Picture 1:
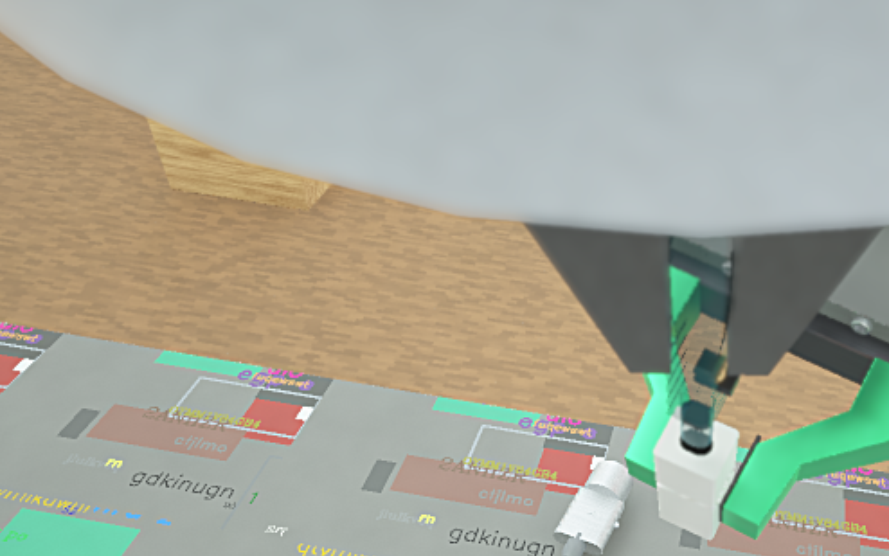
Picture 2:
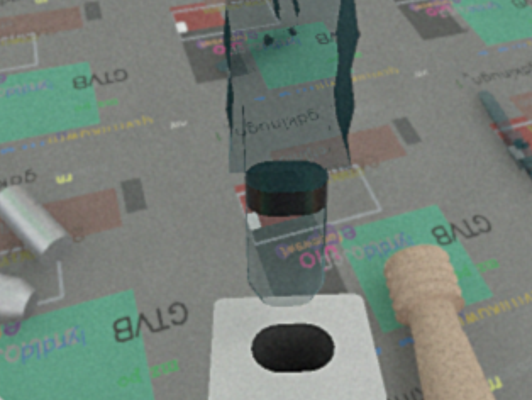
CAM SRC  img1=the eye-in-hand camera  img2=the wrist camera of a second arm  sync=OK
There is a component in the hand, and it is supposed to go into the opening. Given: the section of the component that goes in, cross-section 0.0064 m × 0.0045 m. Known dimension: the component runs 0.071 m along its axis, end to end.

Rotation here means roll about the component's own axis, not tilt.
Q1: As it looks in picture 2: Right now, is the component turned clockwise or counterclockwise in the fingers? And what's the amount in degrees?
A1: clockwise, 24 degrees
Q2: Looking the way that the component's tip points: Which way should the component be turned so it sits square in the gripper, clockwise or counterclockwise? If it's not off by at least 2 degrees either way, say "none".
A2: counterclockwise
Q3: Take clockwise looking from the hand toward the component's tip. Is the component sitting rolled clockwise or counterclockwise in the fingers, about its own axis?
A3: clockwise
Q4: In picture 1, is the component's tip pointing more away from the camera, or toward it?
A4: away
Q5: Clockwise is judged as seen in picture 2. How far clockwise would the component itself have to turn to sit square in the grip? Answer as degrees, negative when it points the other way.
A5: -24
